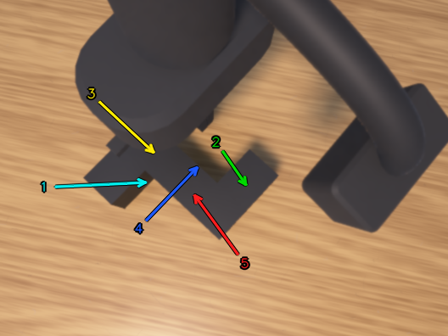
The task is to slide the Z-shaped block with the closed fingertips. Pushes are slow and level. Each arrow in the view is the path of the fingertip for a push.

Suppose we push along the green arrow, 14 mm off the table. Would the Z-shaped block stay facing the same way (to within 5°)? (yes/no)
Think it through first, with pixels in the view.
The push goes from [223, 151] to [245, 184].
In the view, it goes mostly down.
The center of mass is at [183, 180].
The push's line passes right of the center of mass.
Pushing down, right of the center of mass, turns it clockwise.
Answer: no
